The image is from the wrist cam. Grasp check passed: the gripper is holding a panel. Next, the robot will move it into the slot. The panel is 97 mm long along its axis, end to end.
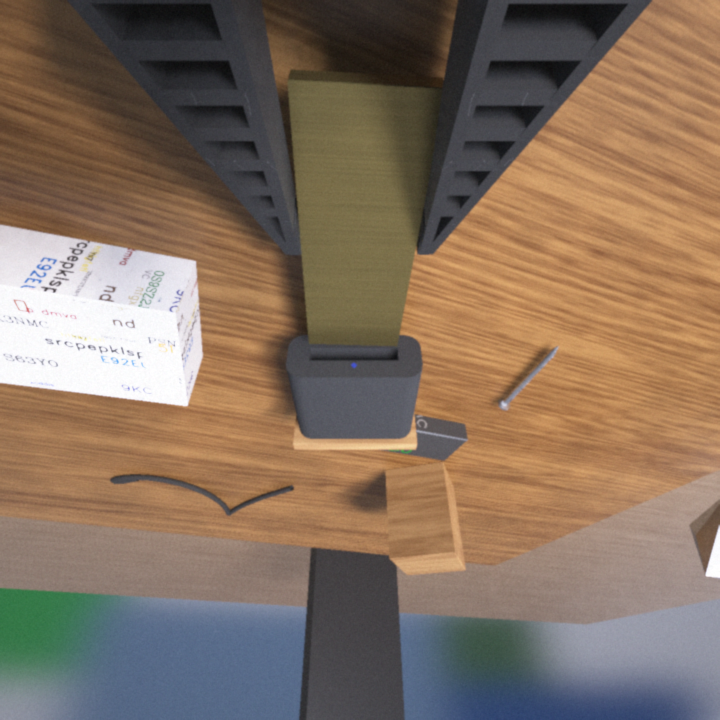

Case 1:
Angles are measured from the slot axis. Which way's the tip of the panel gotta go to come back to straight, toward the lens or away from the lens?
Toward
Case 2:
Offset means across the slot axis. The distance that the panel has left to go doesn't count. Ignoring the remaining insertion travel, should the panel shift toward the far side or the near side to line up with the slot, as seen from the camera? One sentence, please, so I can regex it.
It should shift toward the near side.
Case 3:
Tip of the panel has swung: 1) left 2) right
1
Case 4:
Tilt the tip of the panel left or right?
Right
